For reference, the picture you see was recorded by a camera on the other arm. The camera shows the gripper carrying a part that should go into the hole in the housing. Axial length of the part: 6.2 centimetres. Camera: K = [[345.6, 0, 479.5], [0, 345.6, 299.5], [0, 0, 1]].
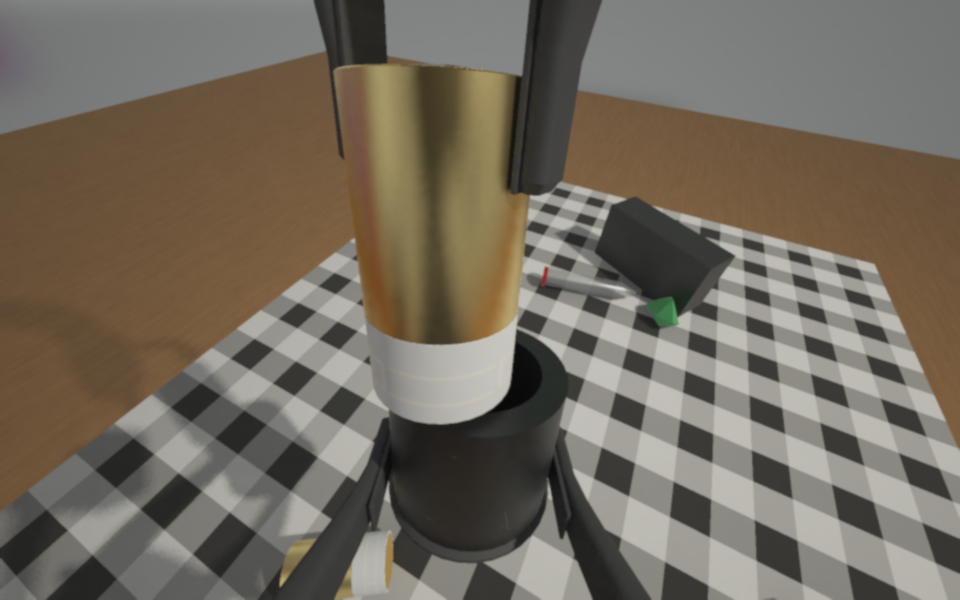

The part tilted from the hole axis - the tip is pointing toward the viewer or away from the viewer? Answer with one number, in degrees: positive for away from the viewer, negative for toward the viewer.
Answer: 1
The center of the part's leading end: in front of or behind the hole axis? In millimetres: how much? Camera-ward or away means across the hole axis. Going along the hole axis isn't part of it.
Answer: in front, 6.3 mm
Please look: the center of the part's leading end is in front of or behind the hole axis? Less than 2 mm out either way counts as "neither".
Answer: in front
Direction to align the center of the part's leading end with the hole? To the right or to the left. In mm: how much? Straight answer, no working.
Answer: right, 8.8 mm
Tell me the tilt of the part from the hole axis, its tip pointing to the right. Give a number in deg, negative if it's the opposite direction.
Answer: 1
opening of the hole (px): [478, 365]
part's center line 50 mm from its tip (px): [441, 151]
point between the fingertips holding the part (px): [441, 177]
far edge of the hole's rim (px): [477, 331]
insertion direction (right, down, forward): [-0.07, 0.89, 0.45]
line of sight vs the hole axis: 53°
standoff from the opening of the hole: 2.2 mm
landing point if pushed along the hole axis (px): [442, 379]
